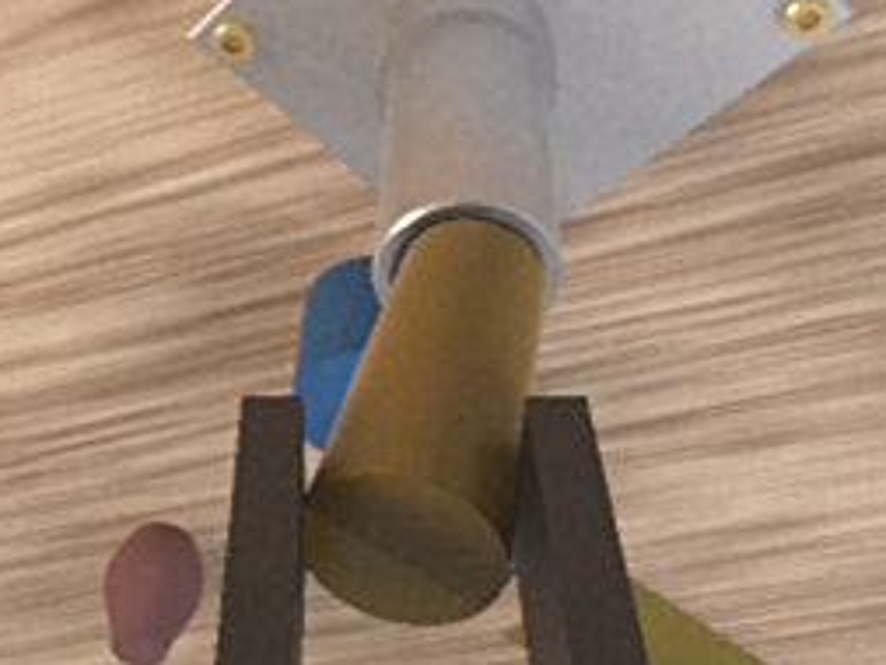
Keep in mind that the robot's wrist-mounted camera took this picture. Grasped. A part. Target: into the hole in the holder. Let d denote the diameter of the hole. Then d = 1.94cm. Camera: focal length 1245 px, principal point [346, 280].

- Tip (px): [474, 280]
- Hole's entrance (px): [467, 278]
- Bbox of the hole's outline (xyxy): [389, 216, 546, 335]
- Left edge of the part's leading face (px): [402, 274]
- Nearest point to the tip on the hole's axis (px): [467, 306]
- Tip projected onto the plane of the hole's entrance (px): [473, 252]

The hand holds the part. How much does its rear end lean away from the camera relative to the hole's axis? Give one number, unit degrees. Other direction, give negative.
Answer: -4.1

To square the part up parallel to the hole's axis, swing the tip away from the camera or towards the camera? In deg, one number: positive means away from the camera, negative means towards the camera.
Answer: -4.1

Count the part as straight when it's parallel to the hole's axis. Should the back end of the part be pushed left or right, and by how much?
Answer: Right, 9.6°

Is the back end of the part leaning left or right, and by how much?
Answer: Left, 9.6°

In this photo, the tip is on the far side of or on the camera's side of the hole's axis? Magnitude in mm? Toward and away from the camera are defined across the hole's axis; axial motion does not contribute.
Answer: 4.1 mm to the camera's side

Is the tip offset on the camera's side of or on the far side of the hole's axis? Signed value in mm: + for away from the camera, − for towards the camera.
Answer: -4.1
